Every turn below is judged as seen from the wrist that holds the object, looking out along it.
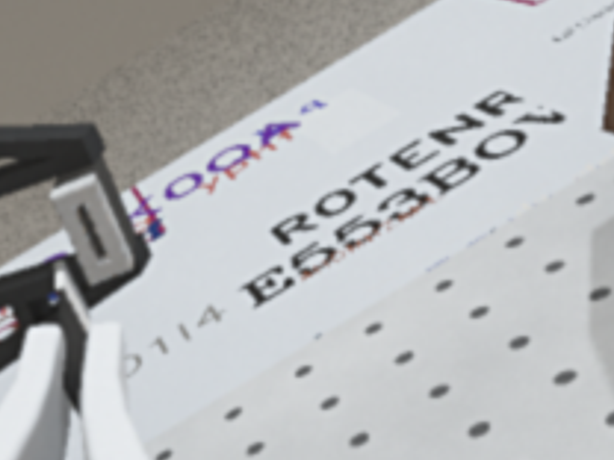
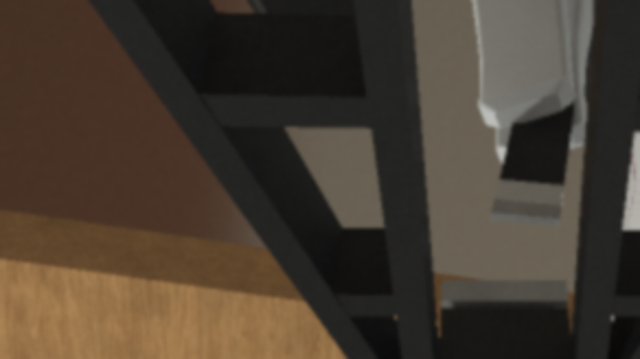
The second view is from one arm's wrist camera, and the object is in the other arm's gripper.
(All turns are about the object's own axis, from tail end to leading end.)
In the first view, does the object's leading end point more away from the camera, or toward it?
away
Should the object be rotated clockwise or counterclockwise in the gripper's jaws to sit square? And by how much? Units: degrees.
clockwise, 21°
